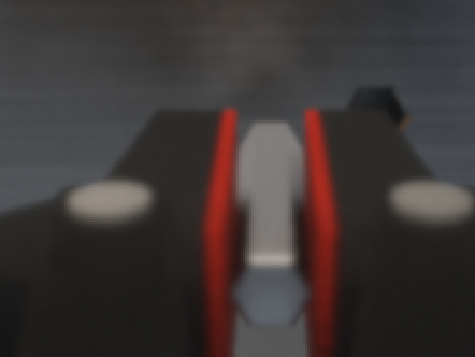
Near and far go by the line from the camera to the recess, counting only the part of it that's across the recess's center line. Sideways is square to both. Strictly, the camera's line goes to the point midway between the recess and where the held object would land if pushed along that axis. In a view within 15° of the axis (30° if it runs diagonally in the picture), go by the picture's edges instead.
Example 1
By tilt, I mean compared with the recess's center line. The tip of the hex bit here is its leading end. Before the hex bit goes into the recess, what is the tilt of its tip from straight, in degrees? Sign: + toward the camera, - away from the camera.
-2.0°
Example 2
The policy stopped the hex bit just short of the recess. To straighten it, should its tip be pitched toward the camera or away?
Its tip should be pitched toward the camera.
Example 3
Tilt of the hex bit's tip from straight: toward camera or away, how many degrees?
Away, 2.0°
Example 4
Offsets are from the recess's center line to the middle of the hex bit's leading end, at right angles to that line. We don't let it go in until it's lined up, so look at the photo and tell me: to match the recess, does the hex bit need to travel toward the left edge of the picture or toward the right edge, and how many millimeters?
Toward the right edge, 11.7 mm
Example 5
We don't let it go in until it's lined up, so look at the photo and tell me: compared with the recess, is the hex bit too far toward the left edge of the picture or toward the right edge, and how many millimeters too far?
Toward the left edge, 11.7 mm
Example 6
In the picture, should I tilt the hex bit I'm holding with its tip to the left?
Yes
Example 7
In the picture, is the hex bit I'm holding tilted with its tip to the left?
No
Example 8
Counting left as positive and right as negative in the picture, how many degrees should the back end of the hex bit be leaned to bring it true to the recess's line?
-4.1°
